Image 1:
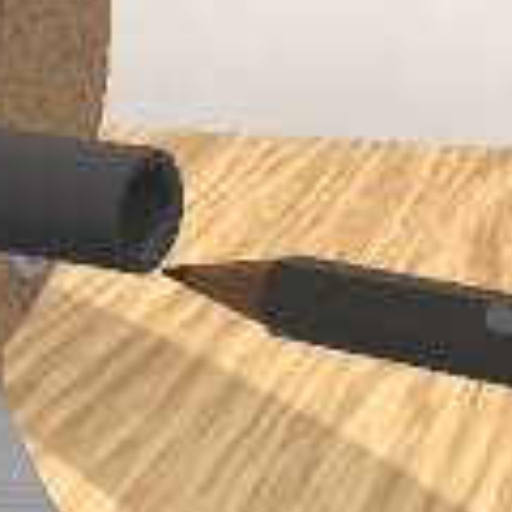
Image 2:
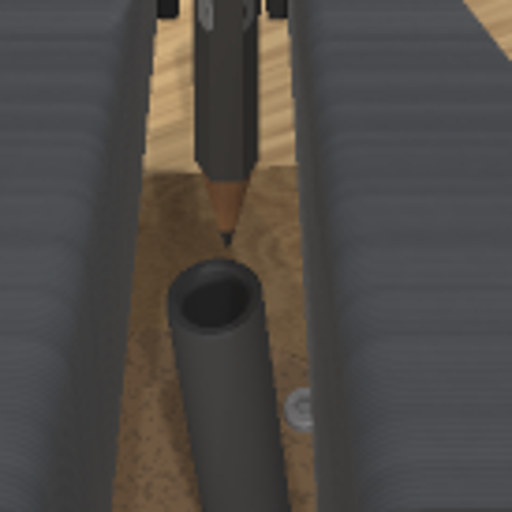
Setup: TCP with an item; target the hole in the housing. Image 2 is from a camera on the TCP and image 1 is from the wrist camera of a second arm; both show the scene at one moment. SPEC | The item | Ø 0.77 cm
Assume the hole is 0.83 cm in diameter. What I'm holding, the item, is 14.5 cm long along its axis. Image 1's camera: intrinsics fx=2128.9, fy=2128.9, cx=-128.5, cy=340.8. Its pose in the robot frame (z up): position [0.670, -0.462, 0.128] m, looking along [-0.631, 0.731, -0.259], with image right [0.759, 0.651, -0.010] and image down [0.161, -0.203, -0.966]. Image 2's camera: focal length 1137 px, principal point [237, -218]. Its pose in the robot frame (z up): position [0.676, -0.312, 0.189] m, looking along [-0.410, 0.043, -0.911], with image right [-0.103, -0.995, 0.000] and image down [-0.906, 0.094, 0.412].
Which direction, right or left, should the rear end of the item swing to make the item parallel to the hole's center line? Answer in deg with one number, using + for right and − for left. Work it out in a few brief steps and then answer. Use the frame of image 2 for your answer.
Leading end at [227, 245]
30 mm back along its center line: [226, 47]
If it were straight, that would be at [199, 48]
The difference has a component of 27.0 px right
At about 8.8 px/mm, that's 27.0 / 8.8 = 3.1 mm
Its rear end leans asin(3.1 / 30) = 6° that way, so its leading end points left
So: -6

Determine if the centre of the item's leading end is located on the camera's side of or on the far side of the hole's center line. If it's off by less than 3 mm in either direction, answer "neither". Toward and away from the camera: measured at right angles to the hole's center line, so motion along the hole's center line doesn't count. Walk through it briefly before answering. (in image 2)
Image 2: leading end at [227, 245], hole at [213, 295]
Image 1: leading end at [164, 270], hole at [151, 211]
Let g be the gap along the axis, d the offset away from image 2's camera, and s the offset to the right in image 2
s ≈ 2.5 mm
In image 2 it looks 5.3 mm out along the axis: 0.67 g + 0.74 d - 0.01 s = 5.3
In image 1 it looks 5.2 mm across the axis (down is positive): 0.93 d + 0.36 s = 5.2
Solving: g = 2.8 mm, d = 4.6 mm
So: Far side
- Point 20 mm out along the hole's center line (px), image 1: [344, 239]
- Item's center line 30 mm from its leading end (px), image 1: [451, 327]
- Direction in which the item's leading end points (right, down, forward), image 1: [-0.69, -0.18, 0.70]
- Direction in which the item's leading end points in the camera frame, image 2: [0.00, 0.91, 0.41]
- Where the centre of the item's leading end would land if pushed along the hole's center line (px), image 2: [229, 262]
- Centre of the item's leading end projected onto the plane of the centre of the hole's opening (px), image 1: [138, 266]
